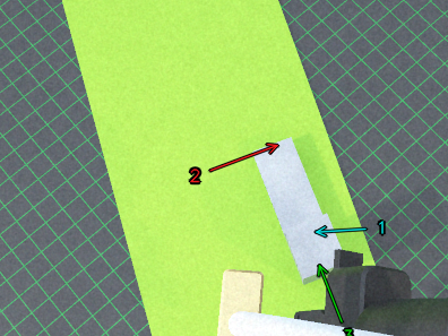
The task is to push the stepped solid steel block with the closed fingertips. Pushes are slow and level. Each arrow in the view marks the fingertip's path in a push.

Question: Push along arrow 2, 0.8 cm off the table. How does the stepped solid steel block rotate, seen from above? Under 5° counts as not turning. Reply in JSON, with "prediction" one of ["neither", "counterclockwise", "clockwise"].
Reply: {"prediction": "clockwise"}
